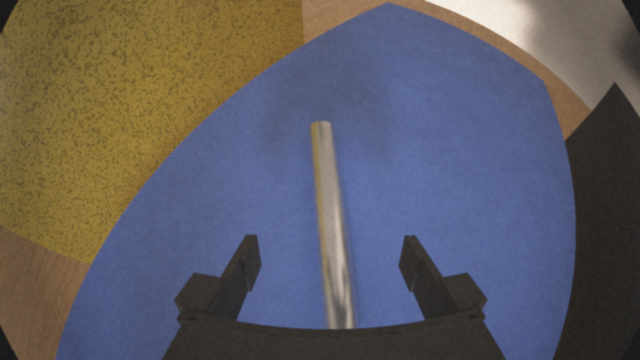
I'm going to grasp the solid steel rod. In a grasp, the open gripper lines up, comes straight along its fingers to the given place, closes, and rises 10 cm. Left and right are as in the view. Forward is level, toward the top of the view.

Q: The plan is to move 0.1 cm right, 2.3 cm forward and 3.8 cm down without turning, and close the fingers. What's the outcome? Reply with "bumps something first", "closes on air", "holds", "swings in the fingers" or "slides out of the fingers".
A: holds

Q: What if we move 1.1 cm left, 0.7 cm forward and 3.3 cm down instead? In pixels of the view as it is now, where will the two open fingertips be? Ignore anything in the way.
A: [258, 248] and [369, 251]

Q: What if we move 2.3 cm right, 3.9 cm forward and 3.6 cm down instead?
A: [307, 208] and [406, 207]

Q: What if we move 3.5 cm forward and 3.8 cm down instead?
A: [277, 213] and [379, 214]

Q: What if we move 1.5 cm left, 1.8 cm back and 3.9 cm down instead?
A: [252, 283] and [363, 287]

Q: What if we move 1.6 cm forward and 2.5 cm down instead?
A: [272, 233] and [386, 233]

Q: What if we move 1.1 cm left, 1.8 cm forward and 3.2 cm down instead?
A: [258, 232] and [367, 234]

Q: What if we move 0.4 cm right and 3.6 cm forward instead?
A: [272, 190] and [399, 191]
